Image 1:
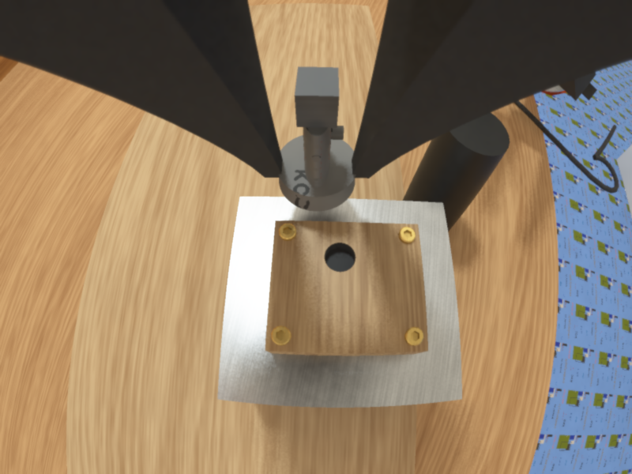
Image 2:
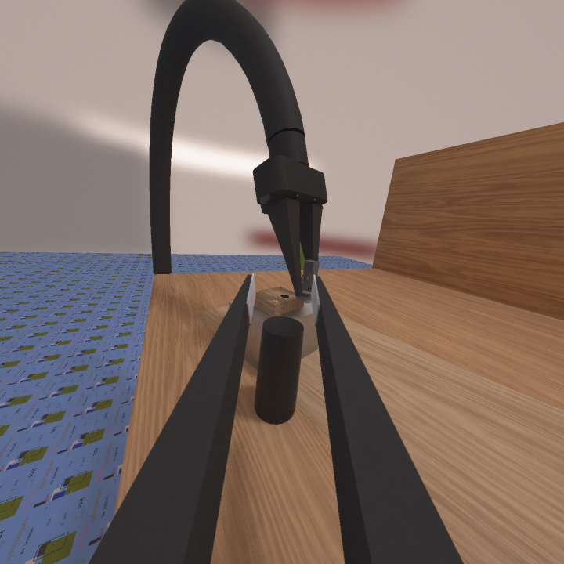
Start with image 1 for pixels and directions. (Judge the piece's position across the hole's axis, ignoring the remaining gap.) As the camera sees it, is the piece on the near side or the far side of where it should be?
the far side
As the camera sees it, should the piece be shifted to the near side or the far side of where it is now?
the near side
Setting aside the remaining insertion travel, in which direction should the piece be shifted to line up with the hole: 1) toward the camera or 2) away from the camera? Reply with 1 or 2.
1
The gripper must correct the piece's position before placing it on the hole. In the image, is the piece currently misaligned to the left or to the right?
To the left
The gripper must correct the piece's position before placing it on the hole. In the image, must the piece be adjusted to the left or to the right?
To the right
